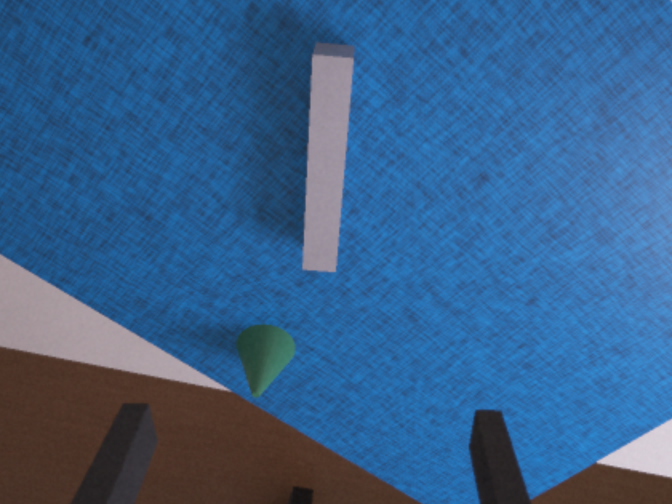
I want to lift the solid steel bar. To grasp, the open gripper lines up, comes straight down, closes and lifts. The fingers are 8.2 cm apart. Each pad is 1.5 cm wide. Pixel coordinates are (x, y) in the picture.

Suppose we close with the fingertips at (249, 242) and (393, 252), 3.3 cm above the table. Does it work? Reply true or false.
false
